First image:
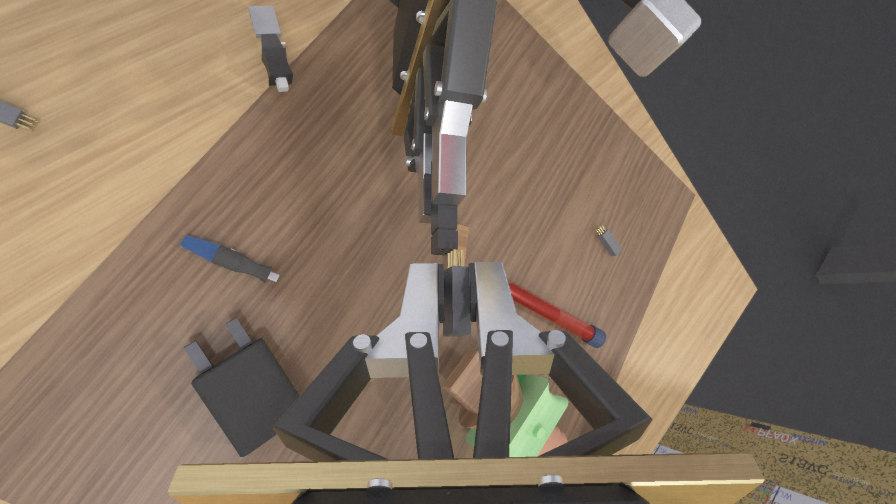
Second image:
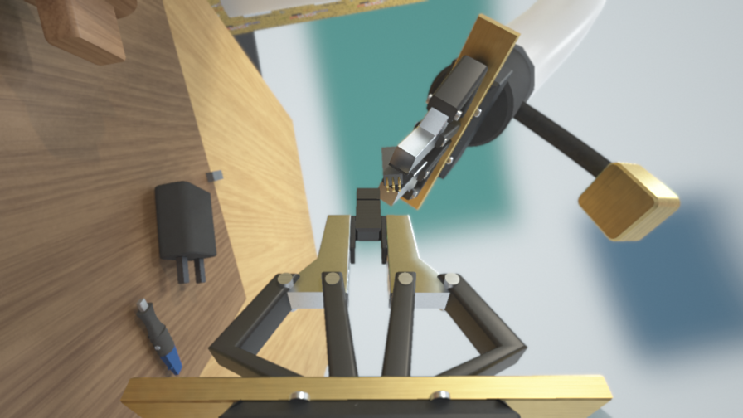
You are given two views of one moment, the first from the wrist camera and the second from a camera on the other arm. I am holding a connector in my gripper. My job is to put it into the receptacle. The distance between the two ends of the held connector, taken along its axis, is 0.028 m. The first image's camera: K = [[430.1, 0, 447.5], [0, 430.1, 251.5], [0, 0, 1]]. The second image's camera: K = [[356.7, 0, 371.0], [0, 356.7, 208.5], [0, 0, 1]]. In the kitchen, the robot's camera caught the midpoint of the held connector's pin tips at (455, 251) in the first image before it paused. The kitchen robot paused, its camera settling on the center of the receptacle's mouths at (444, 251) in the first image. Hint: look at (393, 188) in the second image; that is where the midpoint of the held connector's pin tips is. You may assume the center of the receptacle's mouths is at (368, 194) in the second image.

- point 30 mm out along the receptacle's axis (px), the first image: (445, 336)
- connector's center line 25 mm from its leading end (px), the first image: (456, 327)
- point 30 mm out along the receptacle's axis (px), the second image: (367, 153)
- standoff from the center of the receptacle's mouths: 3 mm
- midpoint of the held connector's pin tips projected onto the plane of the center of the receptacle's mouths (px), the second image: (394, 193)
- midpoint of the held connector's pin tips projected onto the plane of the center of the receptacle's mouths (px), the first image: (455, 243)
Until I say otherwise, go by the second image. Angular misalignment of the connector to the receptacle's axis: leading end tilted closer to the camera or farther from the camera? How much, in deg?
0°
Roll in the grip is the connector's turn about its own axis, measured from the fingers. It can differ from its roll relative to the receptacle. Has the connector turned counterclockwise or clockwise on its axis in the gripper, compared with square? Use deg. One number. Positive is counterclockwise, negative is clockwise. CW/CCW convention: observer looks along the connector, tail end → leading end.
-23
